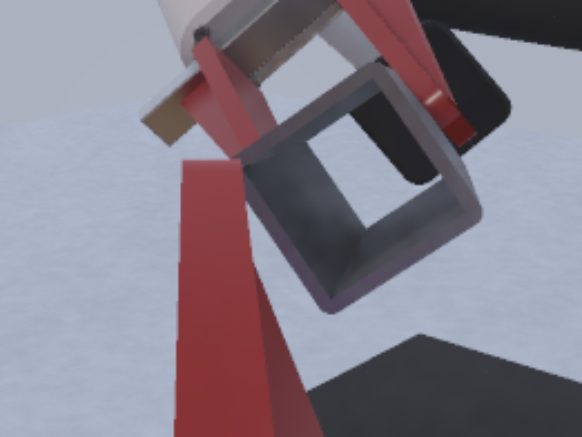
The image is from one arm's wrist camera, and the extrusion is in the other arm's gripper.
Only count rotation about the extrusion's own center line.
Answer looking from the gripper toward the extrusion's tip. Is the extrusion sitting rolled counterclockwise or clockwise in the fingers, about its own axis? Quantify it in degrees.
counterclockwise, 5°

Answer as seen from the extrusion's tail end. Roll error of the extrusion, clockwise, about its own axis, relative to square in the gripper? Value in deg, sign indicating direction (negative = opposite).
-5

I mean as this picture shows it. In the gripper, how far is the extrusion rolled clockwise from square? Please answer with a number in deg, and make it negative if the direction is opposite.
5

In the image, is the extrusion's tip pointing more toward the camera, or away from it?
toward

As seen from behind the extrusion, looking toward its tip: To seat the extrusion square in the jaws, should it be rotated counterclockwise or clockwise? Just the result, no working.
clockwise
